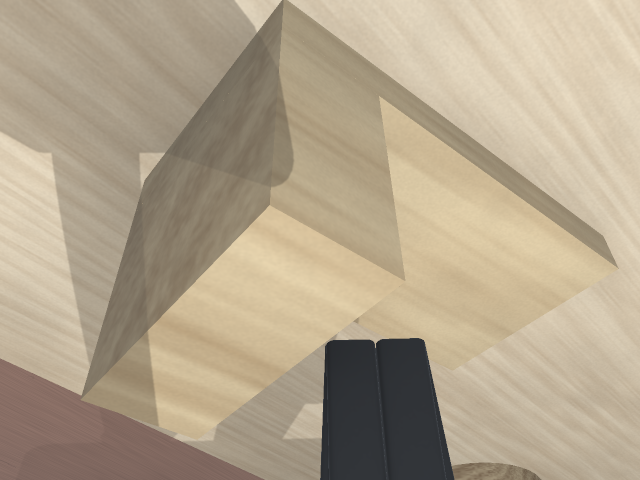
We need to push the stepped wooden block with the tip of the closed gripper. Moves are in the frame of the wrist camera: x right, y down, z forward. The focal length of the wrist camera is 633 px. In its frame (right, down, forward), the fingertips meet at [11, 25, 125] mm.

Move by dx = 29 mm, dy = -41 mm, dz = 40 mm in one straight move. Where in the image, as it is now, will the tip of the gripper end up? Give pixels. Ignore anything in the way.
[472, 178]

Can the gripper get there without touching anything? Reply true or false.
false
